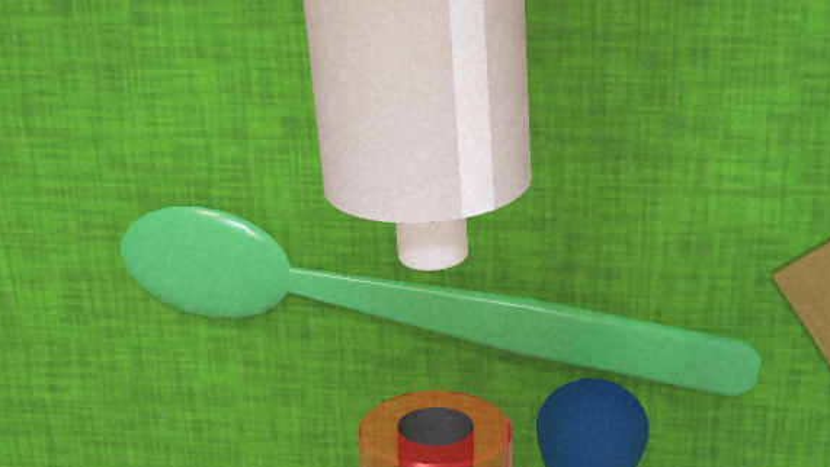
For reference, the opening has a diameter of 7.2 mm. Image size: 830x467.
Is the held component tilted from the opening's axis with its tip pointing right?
Yes
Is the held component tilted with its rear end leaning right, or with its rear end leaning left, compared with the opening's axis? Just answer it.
Left
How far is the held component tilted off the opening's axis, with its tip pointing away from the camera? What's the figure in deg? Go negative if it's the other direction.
0
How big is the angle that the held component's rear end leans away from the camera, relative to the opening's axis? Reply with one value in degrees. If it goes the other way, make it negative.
0
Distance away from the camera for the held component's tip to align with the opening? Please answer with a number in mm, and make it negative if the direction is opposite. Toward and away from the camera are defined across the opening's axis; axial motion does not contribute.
-2.6
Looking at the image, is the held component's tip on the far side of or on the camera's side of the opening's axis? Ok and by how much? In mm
Far side, 2.6 mm
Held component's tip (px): (433, 256)
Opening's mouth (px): (435, 425)
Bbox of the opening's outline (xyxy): [397, 407, 473, 445]
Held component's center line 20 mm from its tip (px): (417, 38)
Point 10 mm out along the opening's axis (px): (435, 331)
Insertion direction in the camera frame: [-0.02, 0.87, 0.49]
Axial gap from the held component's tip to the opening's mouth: 16.2 mm
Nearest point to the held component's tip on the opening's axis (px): (435, 268)
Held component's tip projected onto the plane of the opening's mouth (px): (433, 412)
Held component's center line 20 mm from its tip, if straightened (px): (432, 38)
